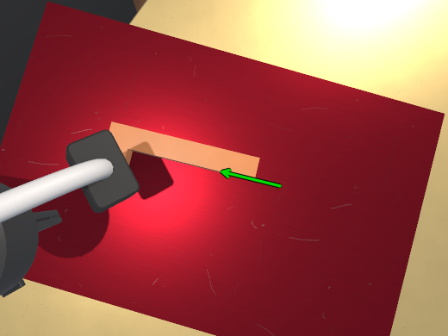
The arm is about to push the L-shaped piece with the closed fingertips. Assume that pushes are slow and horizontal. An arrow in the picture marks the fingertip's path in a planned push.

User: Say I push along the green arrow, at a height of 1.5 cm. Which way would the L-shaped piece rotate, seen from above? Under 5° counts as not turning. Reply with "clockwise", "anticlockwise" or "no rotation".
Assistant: no rotation
